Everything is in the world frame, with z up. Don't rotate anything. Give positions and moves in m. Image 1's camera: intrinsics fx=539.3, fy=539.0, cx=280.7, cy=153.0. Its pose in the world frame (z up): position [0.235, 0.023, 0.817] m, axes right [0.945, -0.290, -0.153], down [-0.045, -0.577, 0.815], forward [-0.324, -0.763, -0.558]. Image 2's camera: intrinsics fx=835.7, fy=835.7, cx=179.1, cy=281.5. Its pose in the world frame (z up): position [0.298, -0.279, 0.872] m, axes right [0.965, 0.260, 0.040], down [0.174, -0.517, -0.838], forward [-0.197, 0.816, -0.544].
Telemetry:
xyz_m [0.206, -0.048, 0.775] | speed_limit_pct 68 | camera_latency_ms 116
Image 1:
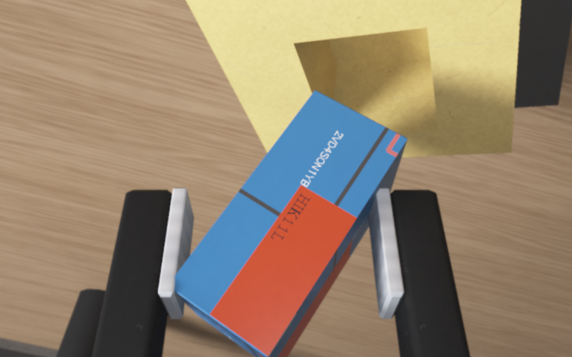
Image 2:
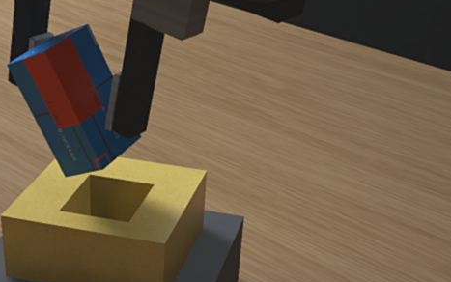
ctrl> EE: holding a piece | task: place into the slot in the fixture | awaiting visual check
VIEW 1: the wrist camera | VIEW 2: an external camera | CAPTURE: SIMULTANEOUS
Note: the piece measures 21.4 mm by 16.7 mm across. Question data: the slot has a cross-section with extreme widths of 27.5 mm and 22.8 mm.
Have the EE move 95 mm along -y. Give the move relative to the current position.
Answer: [0.000, -0.095, 0.000]
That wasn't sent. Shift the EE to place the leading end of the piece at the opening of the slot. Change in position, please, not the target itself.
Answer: [0.002, -0.001, -0.013]
